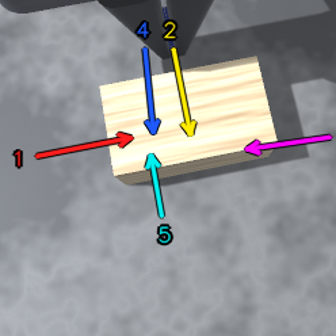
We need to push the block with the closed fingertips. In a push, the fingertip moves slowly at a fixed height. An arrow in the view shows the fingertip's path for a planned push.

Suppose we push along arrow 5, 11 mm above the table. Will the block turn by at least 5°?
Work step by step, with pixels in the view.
The push goes from [161, 215] to [151, 155].
In the view, it goes mostly up.
The center of mass is at [188, 123].
The push's line passes left of the center of mass.
Pushing up, left of the center of mass, turns it clockwise.
Answer: Yes.
